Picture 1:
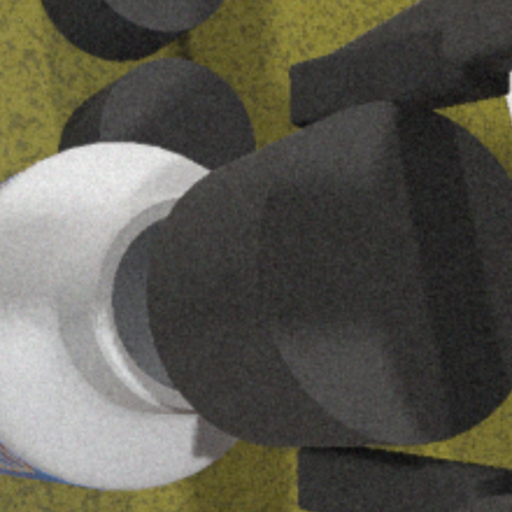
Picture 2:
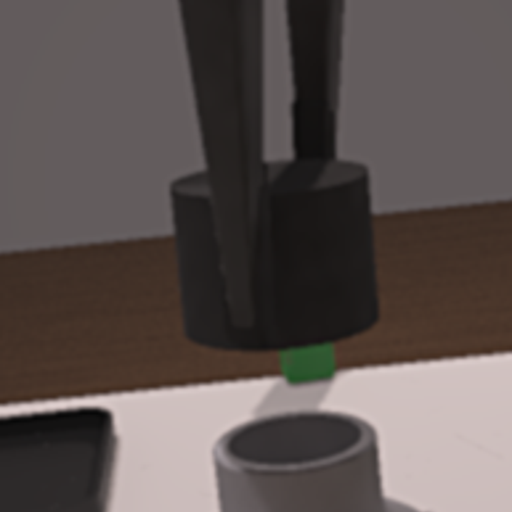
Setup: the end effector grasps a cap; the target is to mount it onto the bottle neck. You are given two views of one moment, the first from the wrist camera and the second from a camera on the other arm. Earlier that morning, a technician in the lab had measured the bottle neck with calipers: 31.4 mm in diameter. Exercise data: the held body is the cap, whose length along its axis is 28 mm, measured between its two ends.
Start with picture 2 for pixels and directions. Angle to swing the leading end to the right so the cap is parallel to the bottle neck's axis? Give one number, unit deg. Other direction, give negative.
1
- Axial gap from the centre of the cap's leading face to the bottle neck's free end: 23.4 mm
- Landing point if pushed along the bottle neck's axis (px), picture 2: (294, 442)
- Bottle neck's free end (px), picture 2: (294, 438)
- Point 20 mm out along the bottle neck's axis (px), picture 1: (265, 289)
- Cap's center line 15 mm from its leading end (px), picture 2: (275, 245)
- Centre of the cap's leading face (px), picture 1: (282, 300)
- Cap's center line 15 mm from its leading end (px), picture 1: (346, 285)
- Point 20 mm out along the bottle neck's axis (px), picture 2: (283, 338)
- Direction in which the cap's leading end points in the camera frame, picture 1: [-0.55, 0.13, 0.83]
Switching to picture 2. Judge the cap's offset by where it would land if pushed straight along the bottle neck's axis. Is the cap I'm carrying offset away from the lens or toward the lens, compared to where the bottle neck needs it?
It's offset toward the lens.
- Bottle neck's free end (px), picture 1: (199, 302)
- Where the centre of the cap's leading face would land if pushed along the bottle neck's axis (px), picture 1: (203, 313)
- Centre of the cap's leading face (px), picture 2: (281, 323)
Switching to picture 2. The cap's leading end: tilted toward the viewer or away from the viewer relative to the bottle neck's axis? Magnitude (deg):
2 degrees toward
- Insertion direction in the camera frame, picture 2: [0.10, 0.97, 0.20]
